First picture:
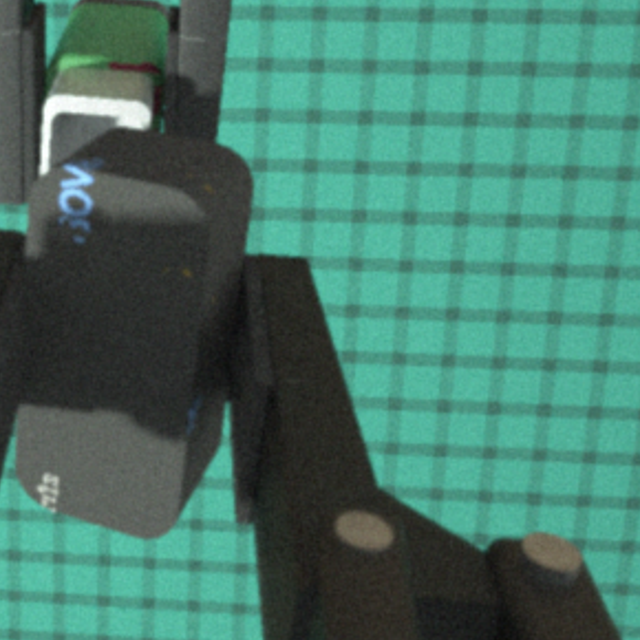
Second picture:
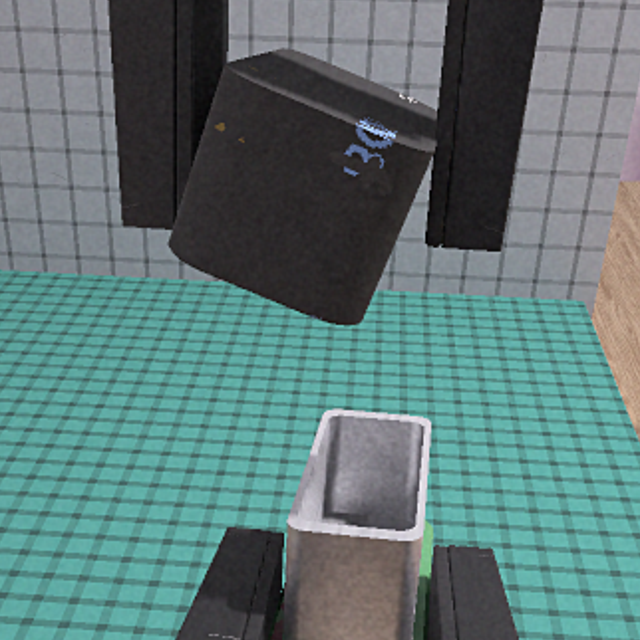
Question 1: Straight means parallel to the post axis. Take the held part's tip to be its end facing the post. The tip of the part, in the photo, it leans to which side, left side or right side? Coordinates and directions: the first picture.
right
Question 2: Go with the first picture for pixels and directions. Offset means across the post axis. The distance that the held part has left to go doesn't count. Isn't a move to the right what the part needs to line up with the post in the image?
No
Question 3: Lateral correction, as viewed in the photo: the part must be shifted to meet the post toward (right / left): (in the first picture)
Left
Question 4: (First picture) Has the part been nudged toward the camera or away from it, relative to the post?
Toward it
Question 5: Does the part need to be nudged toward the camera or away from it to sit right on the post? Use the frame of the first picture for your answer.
Away from it
